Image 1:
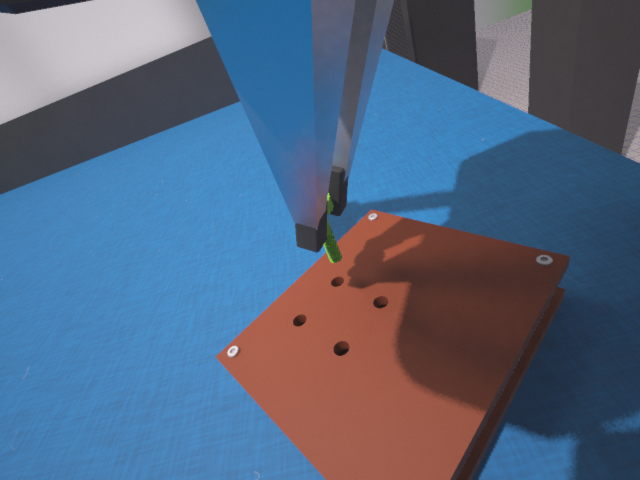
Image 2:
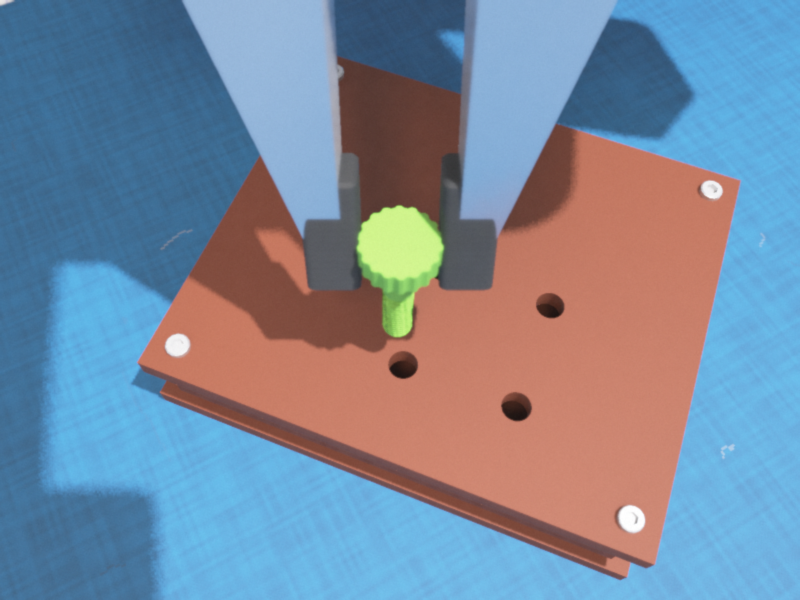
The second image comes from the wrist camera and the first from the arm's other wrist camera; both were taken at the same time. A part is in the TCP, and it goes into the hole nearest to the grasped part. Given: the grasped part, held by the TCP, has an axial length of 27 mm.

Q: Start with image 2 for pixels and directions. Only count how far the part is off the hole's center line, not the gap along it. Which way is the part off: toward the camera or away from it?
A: Away from the camera, 3 mm.
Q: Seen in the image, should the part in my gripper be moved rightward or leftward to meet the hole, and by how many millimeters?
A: Rightward, 1 mm
